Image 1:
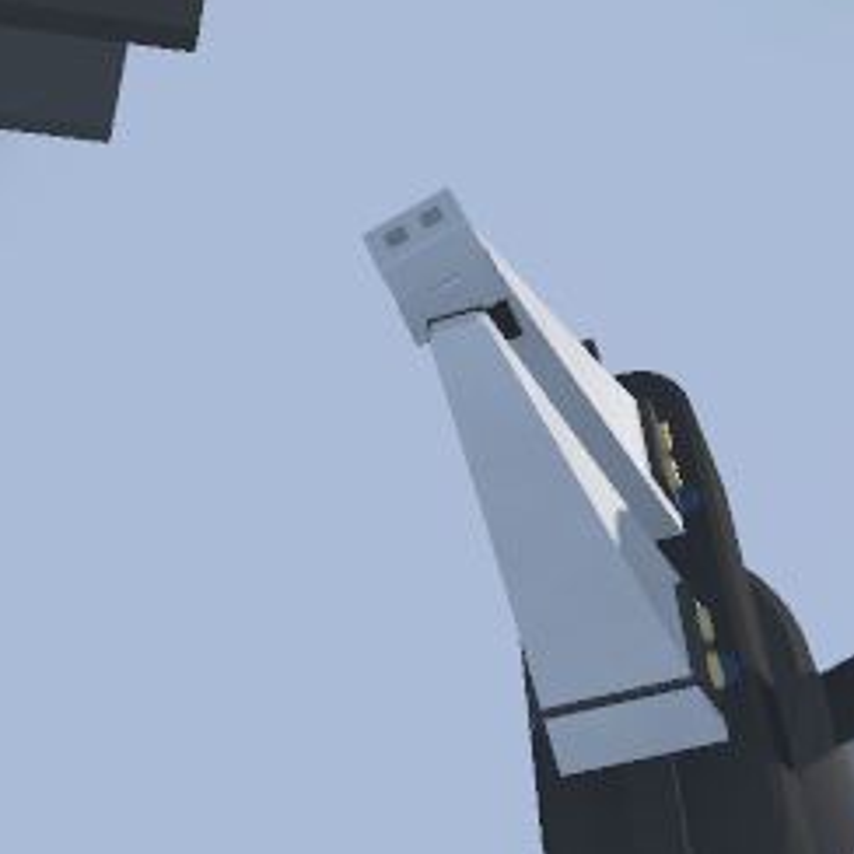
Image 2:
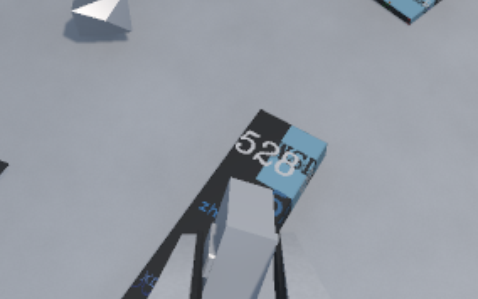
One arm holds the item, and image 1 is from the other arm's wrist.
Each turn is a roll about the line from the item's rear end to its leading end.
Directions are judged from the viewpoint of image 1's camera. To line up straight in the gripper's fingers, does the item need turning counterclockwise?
No

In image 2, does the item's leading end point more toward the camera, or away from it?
Away
